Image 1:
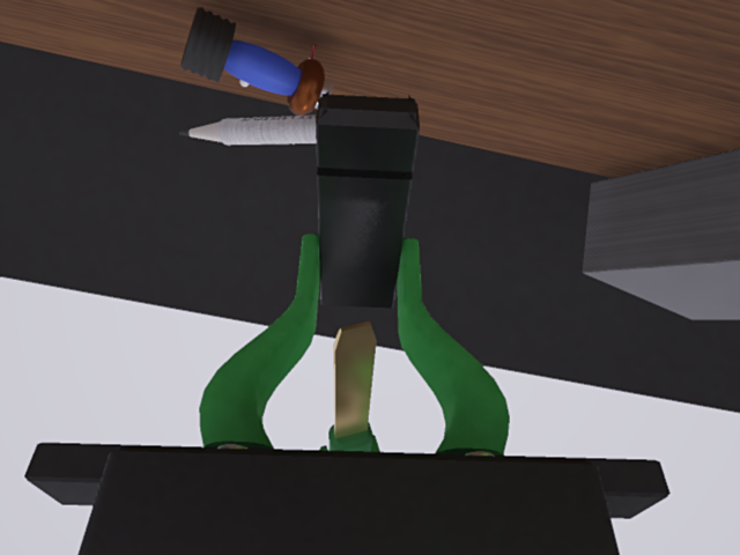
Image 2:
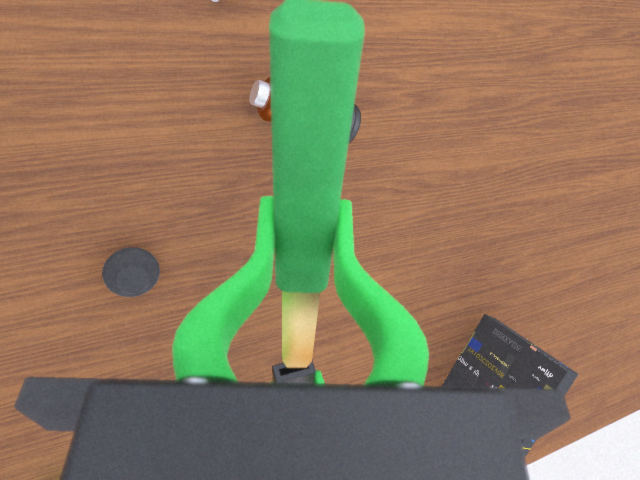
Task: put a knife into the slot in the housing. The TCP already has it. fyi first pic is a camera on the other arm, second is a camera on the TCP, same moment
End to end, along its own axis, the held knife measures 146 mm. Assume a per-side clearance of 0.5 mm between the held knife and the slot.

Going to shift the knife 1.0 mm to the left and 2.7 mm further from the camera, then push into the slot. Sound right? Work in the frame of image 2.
Not yet. Twist the knife 17° anticlockwise, as seen from its back end. Then make that move, and push it straight in.
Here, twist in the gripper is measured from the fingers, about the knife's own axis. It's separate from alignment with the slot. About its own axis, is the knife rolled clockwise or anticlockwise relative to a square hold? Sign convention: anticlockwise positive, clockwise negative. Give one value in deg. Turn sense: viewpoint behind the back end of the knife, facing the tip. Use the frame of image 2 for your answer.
0
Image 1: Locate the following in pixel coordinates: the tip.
(355, 326)
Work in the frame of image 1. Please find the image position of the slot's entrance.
(357, 294)
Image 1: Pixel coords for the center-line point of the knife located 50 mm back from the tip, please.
(351, 411)
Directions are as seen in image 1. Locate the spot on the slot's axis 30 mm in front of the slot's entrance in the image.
(353, 357)
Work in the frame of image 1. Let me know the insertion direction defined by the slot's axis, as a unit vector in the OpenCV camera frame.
[0.05, -0.64, -0.77]
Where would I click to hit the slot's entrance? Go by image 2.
(294, 368)
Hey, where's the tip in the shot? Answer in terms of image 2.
(296, 366)
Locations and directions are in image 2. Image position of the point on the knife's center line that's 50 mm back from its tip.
(300, 306)
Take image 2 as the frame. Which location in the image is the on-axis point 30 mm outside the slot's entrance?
(296, 338)
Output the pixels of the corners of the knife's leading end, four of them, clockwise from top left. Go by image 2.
(287, 364), (306, 365), (306, 367), (286, 367)
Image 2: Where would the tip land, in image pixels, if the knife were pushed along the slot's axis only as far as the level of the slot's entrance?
(295, 375)
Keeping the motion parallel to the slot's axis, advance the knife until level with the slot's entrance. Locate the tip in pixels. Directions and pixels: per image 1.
(357, 304)
